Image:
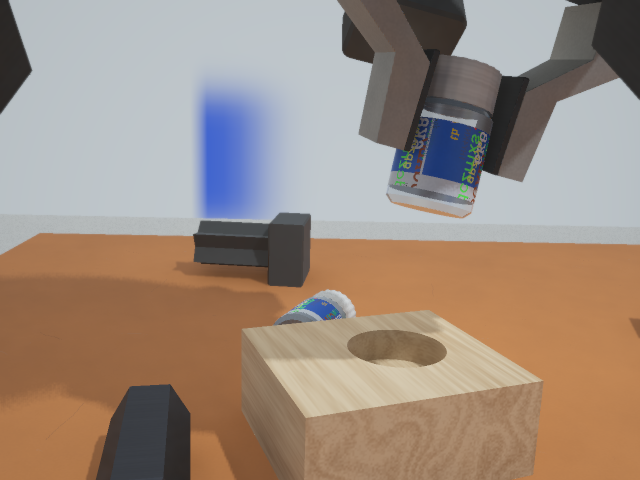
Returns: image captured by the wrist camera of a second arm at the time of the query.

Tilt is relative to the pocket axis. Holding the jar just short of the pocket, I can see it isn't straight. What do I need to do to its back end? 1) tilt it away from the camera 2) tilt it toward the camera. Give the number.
2
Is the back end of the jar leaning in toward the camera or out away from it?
away
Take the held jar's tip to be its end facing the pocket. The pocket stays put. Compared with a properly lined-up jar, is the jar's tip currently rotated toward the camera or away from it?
The tip is rotated 12.9° toward the camera.
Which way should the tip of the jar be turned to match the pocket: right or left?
Right
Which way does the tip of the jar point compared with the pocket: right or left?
Left
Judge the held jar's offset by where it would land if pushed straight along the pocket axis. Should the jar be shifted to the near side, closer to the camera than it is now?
No
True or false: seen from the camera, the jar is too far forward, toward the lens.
True
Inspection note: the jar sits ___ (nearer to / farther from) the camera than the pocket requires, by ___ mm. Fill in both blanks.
Nearer to, 17.2 mm
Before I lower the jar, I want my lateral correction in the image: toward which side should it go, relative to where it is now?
The left.
